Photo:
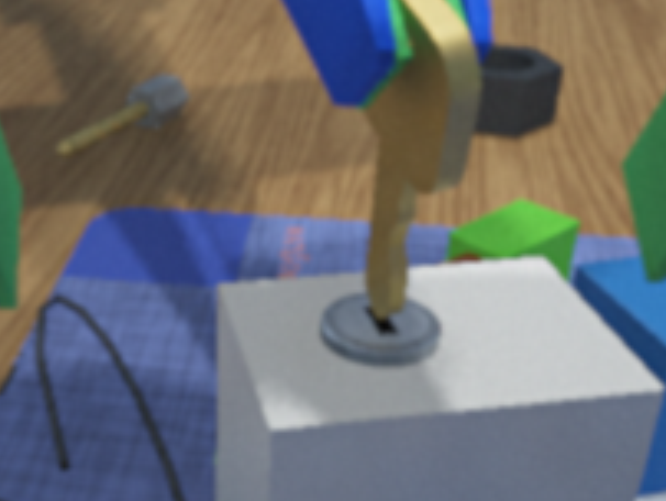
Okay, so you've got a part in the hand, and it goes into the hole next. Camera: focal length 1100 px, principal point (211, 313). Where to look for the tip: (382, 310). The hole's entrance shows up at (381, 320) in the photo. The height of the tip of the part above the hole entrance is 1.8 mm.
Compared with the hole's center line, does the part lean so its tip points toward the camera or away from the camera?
Away
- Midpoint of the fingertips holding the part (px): (413, 83)
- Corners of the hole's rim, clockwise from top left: (363, 307), (382, 305), (399, 334), (379, 335)
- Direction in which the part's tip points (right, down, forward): [0.04, 0.62, 0.79]
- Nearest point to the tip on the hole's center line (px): (382, 310)
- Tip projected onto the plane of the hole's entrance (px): (381, 320)
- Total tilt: 21°
